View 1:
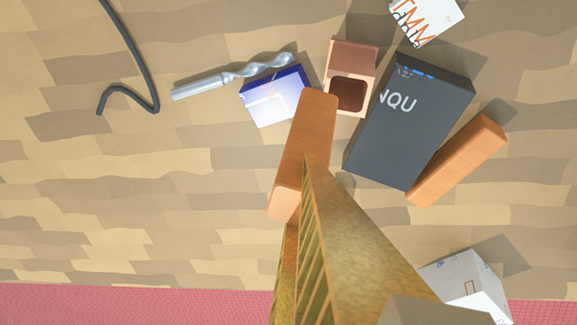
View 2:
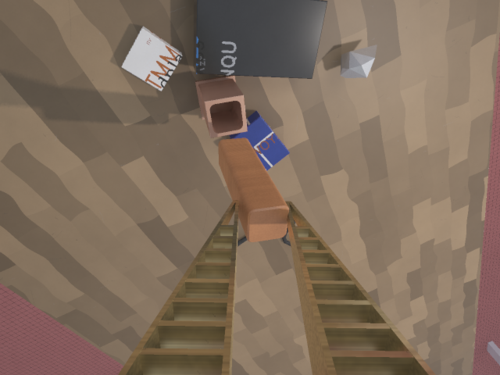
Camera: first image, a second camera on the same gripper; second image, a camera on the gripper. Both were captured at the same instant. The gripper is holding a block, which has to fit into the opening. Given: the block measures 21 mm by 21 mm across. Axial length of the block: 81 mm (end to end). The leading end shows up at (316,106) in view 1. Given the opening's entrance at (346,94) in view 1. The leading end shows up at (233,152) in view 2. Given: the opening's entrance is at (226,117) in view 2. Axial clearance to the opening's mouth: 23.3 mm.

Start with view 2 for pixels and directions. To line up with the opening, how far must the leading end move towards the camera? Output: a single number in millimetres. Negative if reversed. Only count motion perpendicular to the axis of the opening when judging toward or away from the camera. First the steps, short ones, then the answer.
View 2: leading end at (233,152), opening at (226,117)
View 1: leading end at (316,106), opening at (346,94)
Let g be the gap along the axis, d the offset away from view 2's camera, and s the offset to the right in view 2
s ≈ -5.4 mm
In view 2 it looks 23.1 mm out along the axis: 0.4 g + 0.92 d + 0.03 s = 23.1
In view 1 it looks -15.9 mm across the axis (right is positive): -0.99 d + 0.15 s = -15.9
Solving: g = 23.1 mm, d = 15.2 mm
Answer: +15.2

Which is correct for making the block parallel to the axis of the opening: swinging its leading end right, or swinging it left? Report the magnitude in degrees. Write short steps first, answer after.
Leading end at (233,152)
50 mm back along its center line: (252,191)
If it were straight, that would be at (249,192)
The difference has a component of 2.7 px right
At about 1.76 px/mm, that's 2.7 / 1.76 = 1.5 mm
Its rear end leans asin(1.5 / 50) = 2° that way, so its leading end points left
Answer: Right, 2°

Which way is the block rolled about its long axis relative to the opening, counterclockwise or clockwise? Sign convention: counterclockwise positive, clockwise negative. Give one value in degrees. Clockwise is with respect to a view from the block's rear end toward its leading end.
-8
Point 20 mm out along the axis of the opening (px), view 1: (344,110)
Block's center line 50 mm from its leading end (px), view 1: (304,161)
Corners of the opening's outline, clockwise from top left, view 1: (331,74), (369,80), (361,113), (325,107)
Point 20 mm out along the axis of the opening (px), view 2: (231,128)
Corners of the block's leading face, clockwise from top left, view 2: (219,140), (247,138), (246,163), (219,165)
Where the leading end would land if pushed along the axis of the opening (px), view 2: (227,137)
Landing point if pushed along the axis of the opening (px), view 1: (320,87)

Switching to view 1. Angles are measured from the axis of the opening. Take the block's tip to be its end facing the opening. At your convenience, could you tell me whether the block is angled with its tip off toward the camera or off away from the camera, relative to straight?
Toward

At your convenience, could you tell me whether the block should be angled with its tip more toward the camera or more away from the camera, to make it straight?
Away
